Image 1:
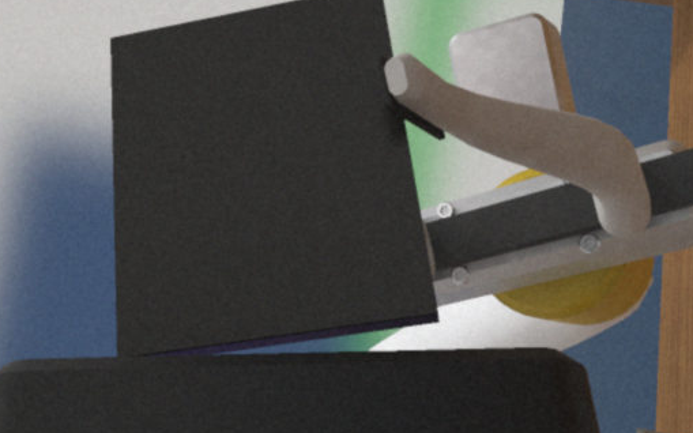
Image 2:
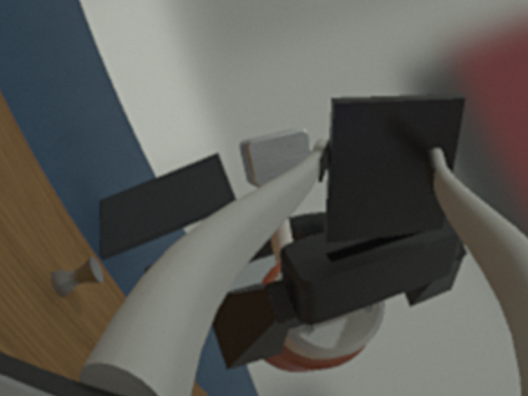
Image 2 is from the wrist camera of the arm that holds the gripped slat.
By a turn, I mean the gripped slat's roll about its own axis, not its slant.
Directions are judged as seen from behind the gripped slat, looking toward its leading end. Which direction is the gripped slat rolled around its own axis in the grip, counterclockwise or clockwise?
counterclockwise
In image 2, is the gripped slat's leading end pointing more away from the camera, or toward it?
away
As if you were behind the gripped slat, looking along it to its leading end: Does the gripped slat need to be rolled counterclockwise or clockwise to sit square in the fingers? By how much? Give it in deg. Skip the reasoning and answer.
clockwise, 19°
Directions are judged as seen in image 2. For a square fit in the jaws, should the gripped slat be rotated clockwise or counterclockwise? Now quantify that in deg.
clockwise, 19°
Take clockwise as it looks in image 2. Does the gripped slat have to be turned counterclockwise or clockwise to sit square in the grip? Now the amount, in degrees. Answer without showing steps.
clockwise, 19°
